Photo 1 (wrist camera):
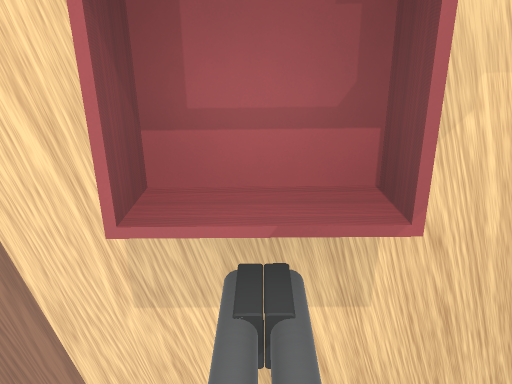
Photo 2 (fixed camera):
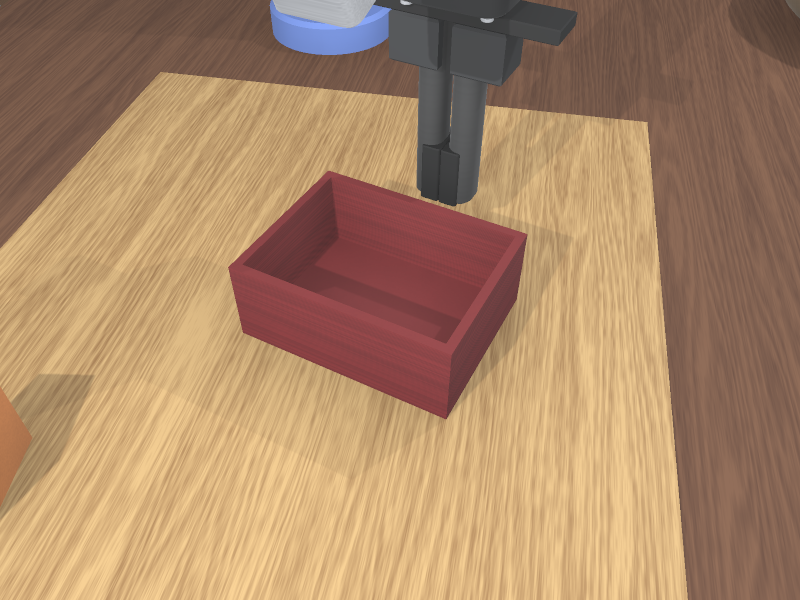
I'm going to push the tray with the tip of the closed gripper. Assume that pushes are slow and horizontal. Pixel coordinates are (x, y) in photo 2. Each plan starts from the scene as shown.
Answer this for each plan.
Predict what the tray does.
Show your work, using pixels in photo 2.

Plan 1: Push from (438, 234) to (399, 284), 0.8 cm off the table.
Center of mass: (382, 292)
Looking along the push, its line passes 0.1 cm left of the center of mass.
That leaves almost no lever to turn it.
Answer: It slides along with almost no turn.

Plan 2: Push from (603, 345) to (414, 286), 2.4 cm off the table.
Center of mass: (382, 292)
The line of the push goes through the center of mass.
That leaves almost no lever to turn it.
Answer: It slides along with almost no turn.

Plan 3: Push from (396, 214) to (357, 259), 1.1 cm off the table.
Center of mass: (382, 292)
Looking along the push, its line passes 2.3 cm right of the center of mass.
Pushing on the right turns it counterclockwise.
Answer: It slides, and turns counterclockwise by about 15° (seen from above).

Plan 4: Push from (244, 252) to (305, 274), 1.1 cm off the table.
Center of mass: (382, 292)
Looking along the push, its line passes 0.1 cm right of the center of mass.
That leaves almost no lever to turn it.
Answer: It slides along with almost no turn.

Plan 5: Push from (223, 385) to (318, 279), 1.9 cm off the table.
Center of mass: (382, 292)
Looking along the push, its line passes 2.7 cm left of the center of mass.
Pushing on the left turns it clockwise.
Answer: It slides, and turns clockwise by about 25° (seen from above).

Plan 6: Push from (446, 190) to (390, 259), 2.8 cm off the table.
Center of mass: (382, 292)
The line of the push goes through the center of mass.
That leaves almost no lever to turn it.
Answer: It slides along with almost no turn.
